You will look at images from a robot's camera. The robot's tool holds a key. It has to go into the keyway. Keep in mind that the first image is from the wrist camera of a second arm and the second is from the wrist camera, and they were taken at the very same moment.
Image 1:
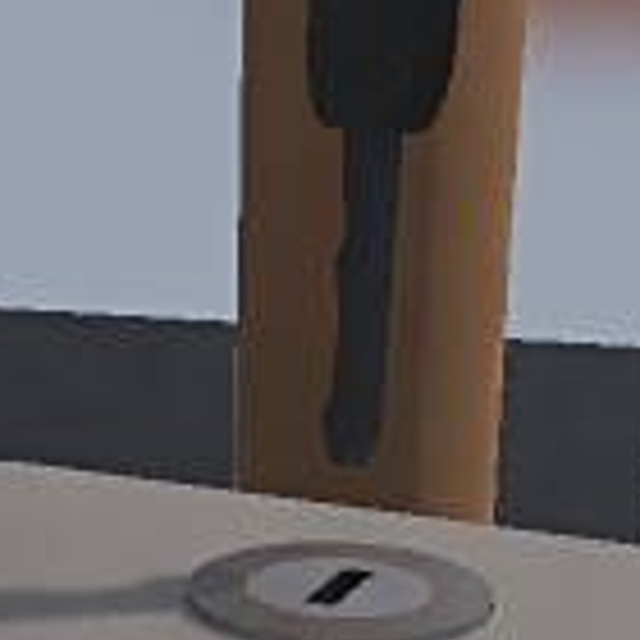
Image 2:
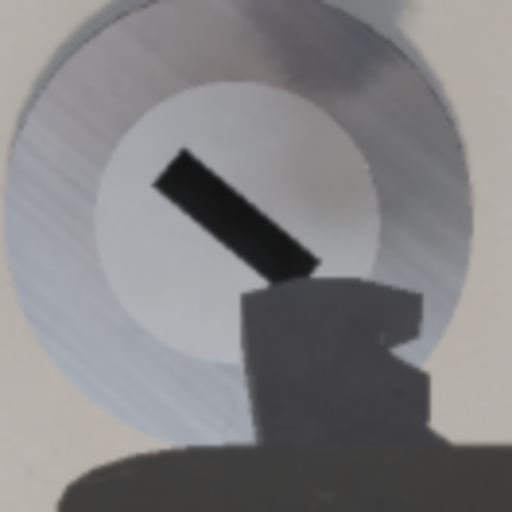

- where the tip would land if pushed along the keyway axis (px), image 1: (343, 567)
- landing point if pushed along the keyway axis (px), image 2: (326, 261)
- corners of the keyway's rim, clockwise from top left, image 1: (302, 602), (343, 568), (374, 573), (334, 607)
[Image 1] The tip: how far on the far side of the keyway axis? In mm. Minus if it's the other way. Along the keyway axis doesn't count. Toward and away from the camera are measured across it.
5.1
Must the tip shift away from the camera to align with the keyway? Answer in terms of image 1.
no
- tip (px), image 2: (327, 298)
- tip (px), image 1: (347, 463)
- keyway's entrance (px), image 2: (236, 223)
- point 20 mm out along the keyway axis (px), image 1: (348, 341)
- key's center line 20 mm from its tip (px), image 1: (364, 214)
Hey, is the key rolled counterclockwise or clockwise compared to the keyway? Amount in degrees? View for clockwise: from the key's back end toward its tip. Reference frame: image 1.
39° counterclockwise
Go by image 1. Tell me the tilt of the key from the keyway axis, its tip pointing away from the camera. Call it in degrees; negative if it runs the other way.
-5
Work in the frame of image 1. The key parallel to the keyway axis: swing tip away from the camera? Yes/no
yes
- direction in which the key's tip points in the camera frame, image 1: [-0.06, 0.97, 0.22]
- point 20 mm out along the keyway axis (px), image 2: (224, 307)
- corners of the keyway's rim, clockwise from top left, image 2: (183, 146), (322, 261), (289, 300), (150, 185)
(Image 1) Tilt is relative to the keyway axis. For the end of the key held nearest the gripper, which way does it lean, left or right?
right
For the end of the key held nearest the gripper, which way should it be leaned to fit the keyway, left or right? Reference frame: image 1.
left
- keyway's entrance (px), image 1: (339, 587)
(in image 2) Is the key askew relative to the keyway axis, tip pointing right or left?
left
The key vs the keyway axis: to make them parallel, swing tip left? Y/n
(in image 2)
no
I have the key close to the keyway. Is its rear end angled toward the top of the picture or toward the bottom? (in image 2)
Bottom
